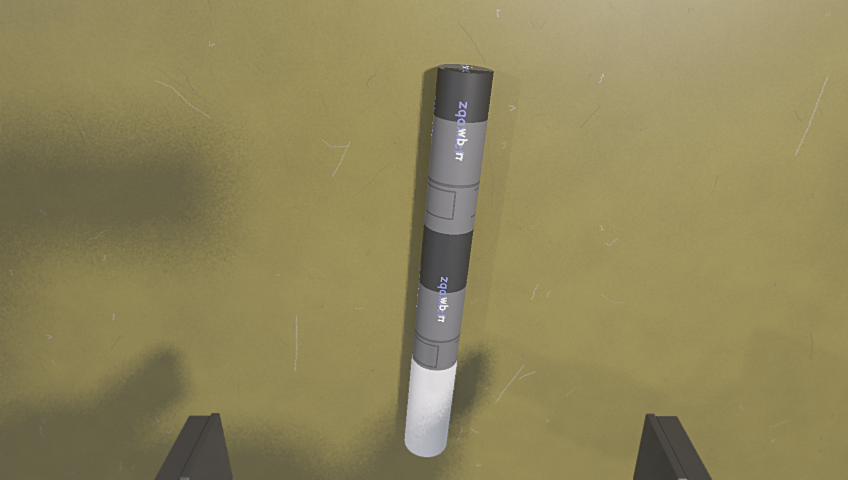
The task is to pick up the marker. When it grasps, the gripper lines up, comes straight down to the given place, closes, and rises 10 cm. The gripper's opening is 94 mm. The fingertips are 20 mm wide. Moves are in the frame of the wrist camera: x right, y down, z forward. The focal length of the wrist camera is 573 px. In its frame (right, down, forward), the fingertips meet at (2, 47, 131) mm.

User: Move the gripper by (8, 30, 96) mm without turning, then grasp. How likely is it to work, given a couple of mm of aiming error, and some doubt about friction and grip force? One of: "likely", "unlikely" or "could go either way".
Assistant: likely
